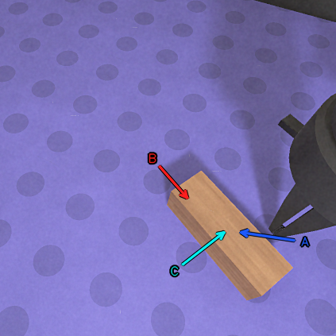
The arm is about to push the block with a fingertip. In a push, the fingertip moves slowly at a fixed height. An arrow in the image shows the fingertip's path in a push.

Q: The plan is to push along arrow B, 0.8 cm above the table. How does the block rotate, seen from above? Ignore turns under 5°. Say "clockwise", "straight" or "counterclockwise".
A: straight
